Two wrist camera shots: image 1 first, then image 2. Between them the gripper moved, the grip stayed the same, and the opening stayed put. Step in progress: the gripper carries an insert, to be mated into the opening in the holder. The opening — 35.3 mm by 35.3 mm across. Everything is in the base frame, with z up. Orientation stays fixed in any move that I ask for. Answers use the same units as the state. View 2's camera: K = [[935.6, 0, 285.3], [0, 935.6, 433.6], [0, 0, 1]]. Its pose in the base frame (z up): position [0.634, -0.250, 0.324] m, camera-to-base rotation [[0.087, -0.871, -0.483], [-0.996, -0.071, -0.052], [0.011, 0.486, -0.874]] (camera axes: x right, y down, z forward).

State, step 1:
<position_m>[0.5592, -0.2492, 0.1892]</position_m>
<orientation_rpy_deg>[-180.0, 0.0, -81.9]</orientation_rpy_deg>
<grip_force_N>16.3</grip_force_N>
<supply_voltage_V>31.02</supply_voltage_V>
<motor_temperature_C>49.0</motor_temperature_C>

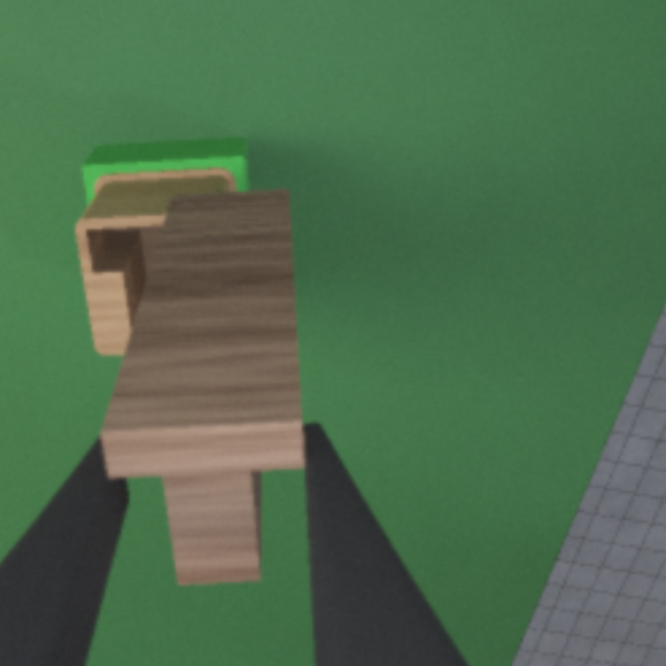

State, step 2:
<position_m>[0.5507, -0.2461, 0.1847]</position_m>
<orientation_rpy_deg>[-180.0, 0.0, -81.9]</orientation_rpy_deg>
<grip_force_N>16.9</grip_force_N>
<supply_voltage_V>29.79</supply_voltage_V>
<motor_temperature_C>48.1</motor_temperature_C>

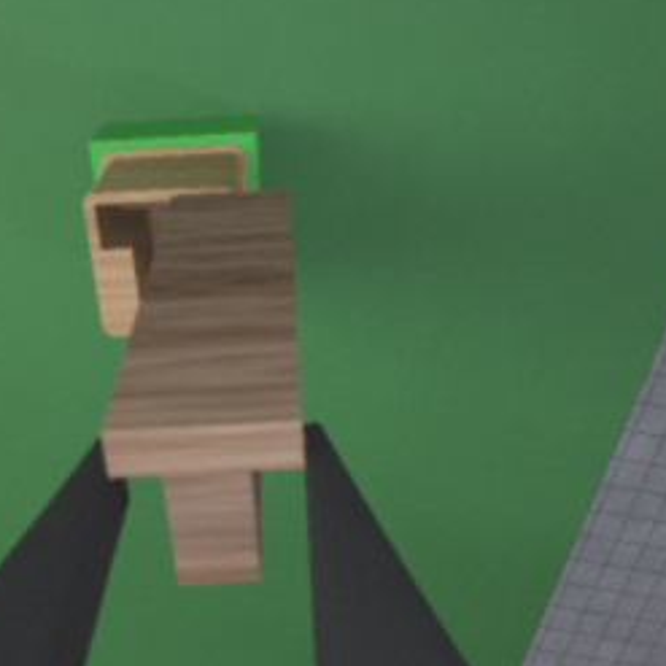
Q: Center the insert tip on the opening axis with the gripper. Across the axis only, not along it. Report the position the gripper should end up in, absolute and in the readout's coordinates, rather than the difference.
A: [0.5435, -0.2275, 0.1847]

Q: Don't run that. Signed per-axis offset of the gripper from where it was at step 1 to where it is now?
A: [-0.0085, 0.0031, -0.0045]

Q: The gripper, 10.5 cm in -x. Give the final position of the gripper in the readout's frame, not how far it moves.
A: [0.4457, -0.2461, 0.1847]
